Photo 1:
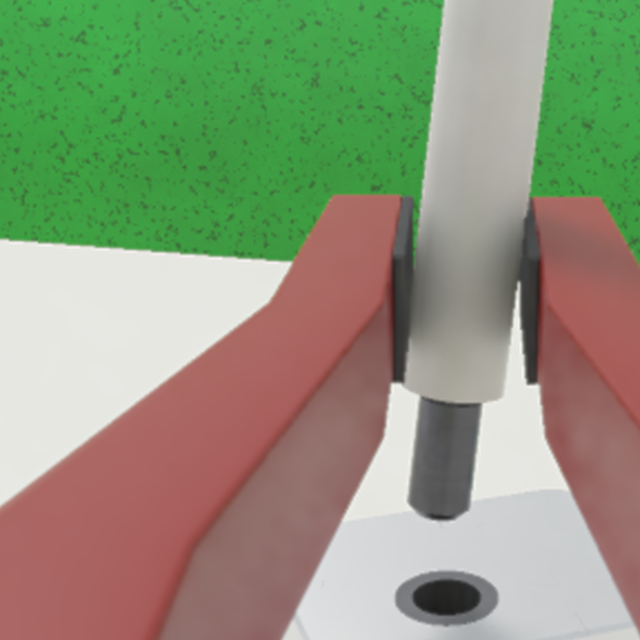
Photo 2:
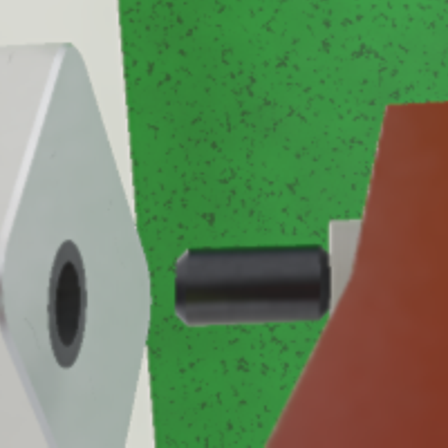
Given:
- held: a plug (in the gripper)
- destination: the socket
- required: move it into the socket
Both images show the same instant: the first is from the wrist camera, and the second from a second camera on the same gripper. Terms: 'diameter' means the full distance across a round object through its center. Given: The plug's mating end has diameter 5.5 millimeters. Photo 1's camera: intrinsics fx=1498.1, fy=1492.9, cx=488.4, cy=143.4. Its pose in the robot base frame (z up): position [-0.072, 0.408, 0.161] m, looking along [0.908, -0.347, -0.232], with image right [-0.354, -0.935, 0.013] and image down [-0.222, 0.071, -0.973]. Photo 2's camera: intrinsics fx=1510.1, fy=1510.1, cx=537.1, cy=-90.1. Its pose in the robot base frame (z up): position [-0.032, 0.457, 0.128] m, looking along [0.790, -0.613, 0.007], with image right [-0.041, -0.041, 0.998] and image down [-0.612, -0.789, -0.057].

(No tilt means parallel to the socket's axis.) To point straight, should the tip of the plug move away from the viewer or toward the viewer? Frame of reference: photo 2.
away

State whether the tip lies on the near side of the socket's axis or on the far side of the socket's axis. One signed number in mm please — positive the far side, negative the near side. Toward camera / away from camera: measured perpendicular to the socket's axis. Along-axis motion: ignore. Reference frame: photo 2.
-0.4
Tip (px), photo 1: x=437, y=513
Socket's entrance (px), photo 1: x=446, y=597
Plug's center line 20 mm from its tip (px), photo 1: x=465, y=283
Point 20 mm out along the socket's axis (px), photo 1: x=448, y=381
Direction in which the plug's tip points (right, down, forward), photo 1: [-0.12, 0.99, 0.10]
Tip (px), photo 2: x=176, y=287
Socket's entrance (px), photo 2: x=67, y=303
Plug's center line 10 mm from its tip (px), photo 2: x=316, y=282
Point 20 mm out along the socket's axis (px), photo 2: x=343, y=287
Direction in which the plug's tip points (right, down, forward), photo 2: [-0.99, -0.01, -0.16]
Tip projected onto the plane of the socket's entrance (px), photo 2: x=65, y=293
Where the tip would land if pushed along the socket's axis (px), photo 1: x=437, y=597
